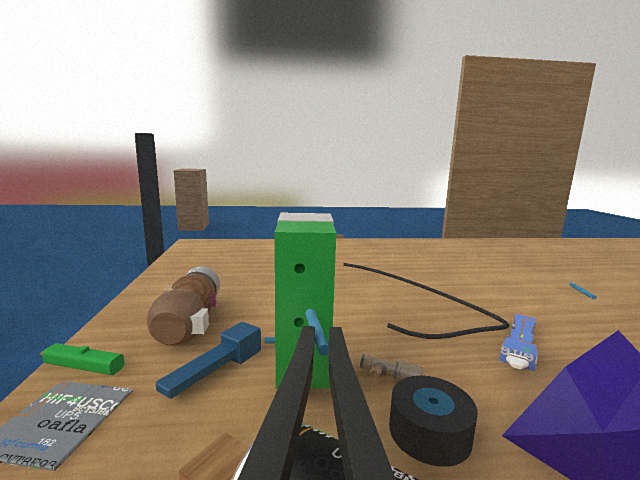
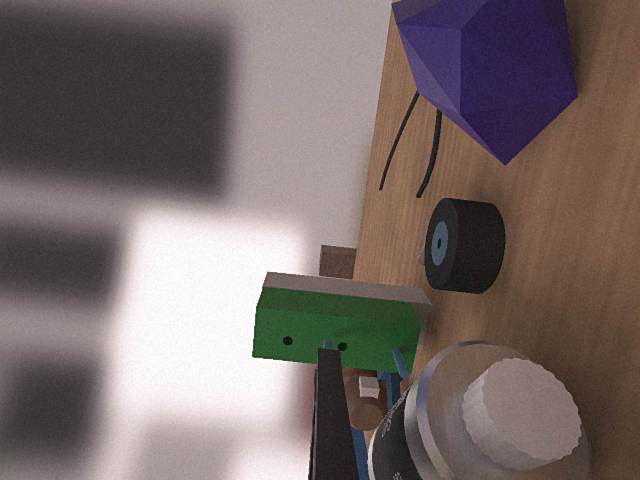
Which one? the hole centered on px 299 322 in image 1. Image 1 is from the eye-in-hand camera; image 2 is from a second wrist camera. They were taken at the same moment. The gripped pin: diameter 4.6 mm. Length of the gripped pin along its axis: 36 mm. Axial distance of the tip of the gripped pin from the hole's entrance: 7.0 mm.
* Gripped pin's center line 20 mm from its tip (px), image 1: [317, 331]
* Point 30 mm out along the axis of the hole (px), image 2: [346, 383]

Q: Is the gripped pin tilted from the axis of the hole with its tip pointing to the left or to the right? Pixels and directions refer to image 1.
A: Left

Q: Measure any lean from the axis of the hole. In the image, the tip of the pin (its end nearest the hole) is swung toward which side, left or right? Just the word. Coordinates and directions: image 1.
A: left
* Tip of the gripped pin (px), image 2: [327, 343]
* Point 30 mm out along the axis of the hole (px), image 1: [297, 356]
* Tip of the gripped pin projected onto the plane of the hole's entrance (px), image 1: [310, 306]
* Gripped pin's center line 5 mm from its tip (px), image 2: [327, 347]
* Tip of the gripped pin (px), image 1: [310, 313]

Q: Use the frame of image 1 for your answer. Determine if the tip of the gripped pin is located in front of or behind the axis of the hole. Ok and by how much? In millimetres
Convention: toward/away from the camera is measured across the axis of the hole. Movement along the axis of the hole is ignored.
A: 8 mm in front

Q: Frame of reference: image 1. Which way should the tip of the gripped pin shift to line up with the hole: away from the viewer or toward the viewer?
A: Away

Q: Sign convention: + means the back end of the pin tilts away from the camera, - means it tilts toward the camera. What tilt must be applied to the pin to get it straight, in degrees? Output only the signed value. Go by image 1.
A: +3

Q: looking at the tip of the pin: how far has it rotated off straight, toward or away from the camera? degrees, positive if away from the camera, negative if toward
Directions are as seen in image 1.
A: +3°
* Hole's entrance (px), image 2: [342, 346]
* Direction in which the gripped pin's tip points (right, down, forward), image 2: [0.03, -0.14, 0.99]
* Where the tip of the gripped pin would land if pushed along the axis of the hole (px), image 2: [327, 335]
